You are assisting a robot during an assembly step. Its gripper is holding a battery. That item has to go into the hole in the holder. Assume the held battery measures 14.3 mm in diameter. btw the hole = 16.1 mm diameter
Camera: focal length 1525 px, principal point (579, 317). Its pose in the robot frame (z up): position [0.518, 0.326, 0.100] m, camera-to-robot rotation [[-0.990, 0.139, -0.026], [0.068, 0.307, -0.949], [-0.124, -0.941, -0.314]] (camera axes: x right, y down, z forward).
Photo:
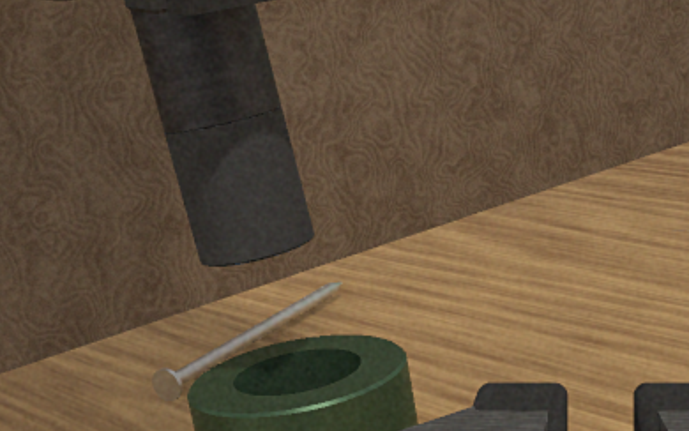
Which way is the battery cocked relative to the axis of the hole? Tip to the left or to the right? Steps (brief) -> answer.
Tip at (258, 251)
20 mm back along its center line: (216, 92)
If it were straight, that would be at (226, 91)
The difference has a component of 10.7 px to the left
At about 8.5 px/mm, that's 10.7 / 8.5 = 1.3 mm
Its rear end leans asin(1.3 / 20) = 4° that way, so its tip points to the right
Answer: Right
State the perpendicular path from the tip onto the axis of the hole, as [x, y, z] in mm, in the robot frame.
[-2.3, 2.5, 0.0]
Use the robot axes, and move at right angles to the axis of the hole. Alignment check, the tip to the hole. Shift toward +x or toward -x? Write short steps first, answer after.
Move to the right ≈ 1.8 mm, along [-0.99, -0.17, 0.00]
Move further from the camera ≈ -2.9 mm, along [0.17, -0.99, 0.00]
x: 1.8 × -0.99 + -2.9 × 0.17 = -2.3 mm
Answer: -x
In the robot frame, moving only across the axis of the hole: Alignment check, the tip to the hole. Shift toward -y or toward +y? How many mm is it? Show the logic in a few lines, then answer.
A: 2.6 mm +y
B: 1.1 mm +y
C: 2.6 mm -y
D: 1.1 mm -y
Move to the right ≈ 1.8 mm, along [-0.99, -0.17, 0.00]
Move further from the camera ≈ -2.9 mm, along [0.17, -0.99, 0.00]
y: 1.8 × -0.17 + -2.9 × -0.99 = 2.6 mm
Answer: A
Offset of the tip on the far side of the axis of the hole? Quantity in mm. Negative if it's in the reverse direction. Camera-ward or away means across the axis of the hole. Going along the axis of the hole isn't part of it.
2.9
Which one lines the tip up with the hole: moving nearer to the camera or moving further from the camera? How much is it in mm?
2.9 mm nearer
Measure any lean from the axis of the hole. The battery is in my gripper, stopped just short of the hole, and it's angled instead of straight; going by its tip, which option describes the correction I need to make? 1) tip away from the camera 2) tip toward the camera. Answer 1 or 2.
1
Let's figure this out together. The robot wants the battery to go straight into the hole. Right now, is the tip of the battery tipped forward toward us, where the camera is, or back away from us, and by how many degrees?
Forward toward us, 4 degrees.
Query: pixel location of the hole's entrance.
(297, 371)
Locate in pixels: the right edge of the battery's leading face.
(315, 237)
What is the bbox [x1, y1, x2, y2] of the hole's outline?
[233, 348, 361, 395]
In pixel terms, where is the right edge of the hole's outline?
(360, 358)
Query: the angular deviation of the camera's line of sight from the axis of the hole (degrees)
71
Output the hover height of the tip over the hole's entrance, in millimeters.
15.4
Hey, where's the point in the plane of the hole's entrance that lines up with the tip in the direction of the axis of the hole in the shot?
(281, 367)
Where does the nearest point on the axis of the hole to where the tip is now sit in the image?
(274, 253)
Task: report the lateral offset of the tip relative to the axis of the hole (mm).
3.4
